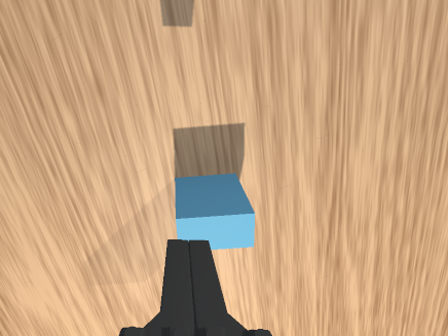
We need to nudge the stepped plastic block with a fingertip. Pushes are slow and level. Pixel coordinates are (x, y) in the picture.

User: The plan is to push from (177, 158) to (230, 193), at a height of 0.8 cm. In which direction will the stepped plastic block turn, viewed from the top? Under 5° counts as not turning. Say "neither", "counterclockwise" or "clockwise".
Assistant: clockwise
